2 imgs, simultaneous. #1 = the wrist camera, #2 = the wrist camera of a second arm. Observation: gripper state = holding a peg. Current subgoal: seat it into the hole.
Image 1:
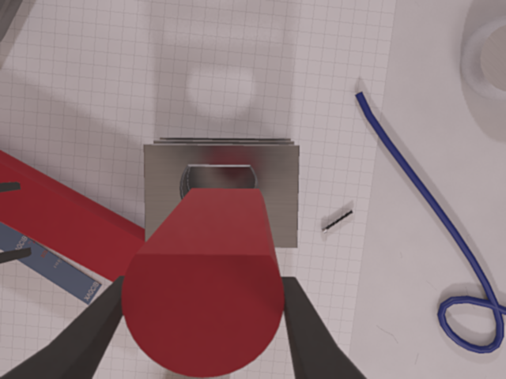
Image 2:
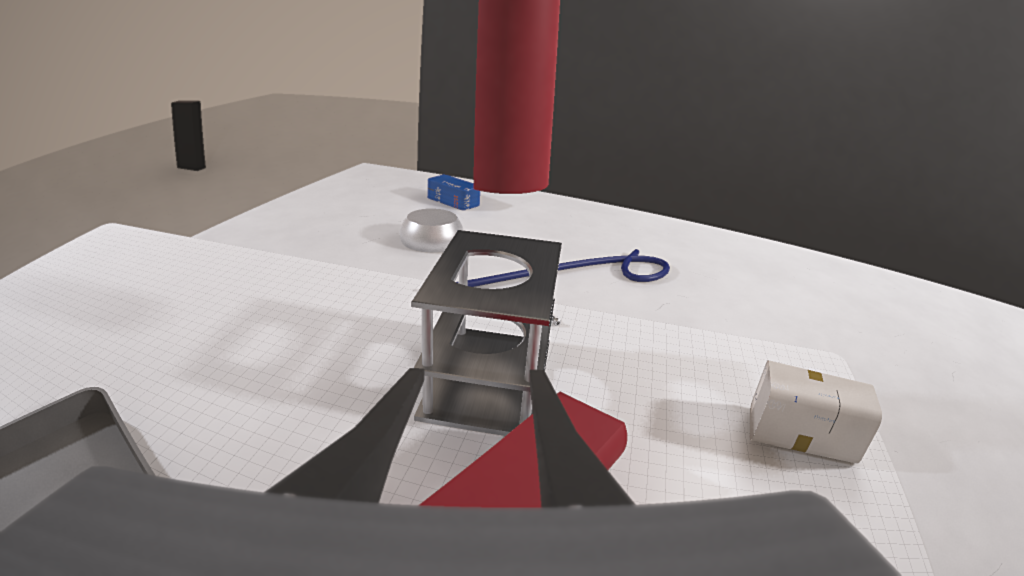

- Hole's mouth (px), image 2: (486, 267)
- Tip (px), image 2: (504, 181)

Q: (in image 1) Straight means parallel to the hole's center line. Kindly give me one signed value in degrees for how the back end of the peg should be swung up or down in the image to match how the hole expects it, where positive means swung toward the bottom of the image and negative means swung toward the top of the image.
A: +2°

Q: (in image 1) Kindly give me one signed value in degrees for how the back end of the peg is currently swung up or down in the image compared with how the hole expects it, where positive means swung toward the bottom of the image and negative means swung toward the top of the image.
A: -2°
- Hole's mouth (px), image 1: (219, 188)
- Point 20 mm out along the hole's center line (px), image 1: (217, 194)
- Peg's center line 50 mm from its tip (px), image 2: (509, 71)
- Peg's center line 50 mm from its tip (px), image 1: (220, 230)
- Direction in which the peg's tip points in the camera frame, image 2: [-0.04, 0.89, 0.46]
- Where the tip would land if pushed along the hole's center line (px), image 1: (227, 198)
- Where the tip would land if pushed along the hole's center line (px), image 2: (498, 264)
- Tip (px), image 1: (225, 211)
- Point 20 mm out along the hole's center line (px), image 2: (489, 228)

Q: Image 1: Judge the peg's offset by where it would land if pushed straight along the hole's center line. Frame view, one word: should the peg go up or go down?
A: up

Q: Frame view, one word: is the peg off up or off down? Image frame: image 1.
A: down
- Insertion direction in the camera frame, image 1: [0.00, -0.14, 0.99]
